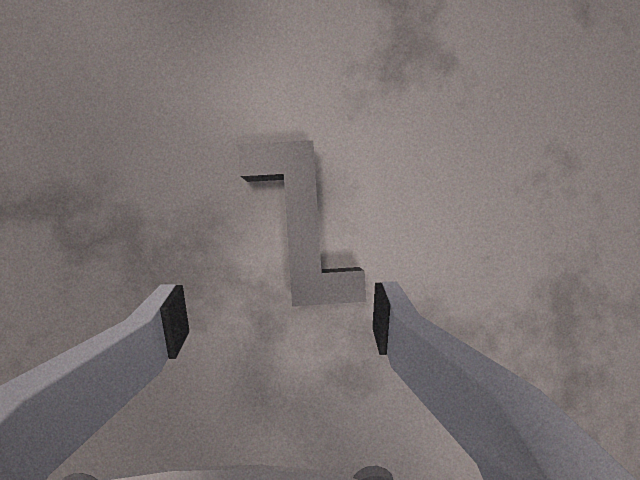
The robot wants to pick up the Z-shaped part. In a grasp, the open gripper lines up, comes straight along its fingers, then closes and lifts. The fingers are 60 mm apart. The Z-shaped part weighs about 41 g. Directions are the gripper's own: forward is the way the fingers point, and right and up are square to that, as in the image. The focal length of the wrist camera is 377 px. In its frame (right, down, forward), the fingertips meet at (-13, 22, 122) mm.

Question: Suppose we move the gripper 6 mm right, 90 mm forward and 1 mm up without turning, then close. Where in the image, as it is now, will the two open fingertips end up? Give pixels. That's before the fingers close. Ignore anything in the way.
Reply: (247, 219) and (357, 218)

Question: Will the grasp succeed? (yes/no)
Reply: yes

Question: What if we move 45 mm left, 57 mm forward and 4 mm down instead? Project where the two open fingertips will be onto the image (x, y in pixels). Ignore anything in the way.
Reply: (127, 252) and (257, 251)

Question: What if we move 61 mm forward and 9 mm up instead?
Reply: (223, 221) and (353, 220)
